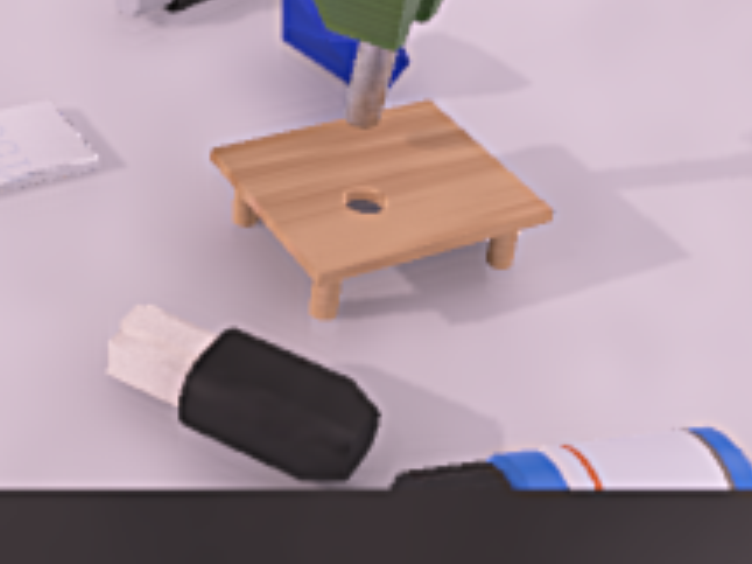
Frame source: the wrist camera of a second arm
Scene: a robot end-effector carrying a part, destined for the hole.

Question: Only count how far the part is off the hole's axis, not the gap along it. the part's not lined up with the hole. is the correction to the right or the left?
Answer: to the right
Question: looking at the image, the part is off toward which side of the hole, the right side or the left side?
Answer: the left side
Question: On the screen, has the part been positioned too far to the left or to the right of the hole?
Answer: It has been positioned too far to the left.
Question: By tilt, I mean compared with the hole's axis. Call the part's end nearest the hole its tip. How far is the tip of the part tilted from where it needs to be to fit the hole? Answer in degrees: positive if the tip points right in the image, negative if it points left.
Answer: -5°
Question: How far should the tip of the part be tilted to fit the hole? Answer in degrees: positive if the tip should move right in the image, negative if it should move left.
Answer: +5°
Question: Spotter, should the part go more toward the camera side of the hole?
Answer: Yes
